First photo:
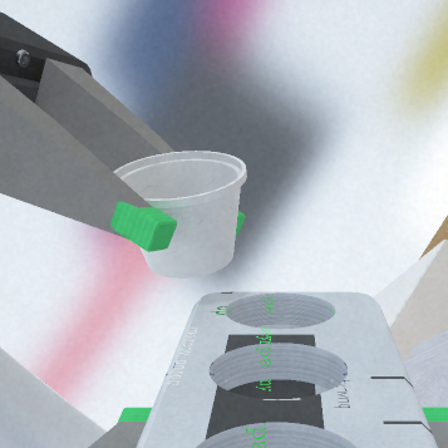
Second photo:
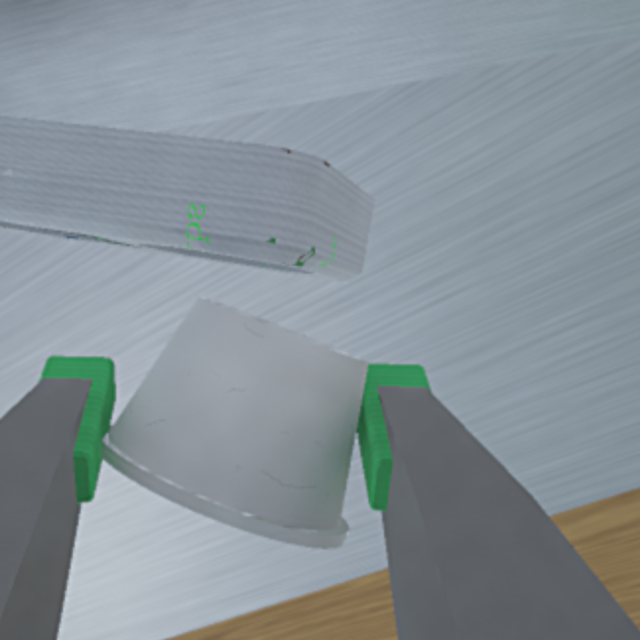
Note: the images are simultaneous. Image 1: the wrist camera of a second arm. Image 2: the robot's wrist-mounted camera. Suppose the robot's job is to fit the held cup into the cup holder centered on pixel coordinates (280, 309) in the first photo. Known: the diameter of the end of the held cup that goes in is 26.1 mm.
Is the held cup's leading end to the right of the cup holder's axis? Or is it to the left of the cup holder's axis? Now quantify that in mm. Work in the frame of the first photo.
26 mm left
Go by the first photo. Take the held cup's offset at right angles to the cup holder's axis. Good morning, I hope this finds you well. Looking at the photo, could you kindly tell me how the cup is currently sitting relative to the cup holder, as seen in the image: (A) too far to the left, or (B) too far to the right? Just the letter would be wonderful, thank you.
A
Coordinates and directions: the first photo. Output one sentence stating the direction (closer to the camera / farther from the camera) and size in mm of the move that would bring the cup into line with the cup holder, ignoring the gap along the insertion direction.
Move it 22 mm closer to the camera.
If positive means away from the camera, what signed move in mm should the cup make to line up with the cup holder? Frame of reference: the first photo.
-22 mm
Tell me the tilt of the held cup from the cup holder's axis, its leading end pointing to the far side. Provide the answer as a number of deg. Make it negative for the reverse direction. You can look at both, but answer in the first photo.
11
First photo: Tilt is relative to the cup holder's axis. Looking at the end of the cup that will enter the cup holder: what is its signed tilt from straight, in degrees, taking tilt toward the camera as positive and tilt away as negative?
-11°
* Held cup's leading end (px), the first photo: (191, 258)
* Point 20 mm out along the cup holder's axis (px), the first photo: (279, 238)
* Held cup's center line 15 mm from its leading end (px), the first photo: (182, 209)
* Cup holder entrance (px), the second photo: (226, 259)
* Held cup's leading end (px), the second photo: (283, 328)
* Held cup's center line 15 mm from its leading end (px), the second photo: (244, 425)
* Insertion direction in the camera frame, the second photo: [0.16, -0.98, -0.10]
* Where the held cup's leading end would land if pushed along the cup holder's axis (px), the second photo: (294, 262)
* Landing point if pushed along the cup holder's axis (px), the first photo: (193, 289)
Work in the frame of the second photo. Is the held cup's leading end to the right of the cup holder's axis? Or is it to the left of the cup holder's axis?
Right
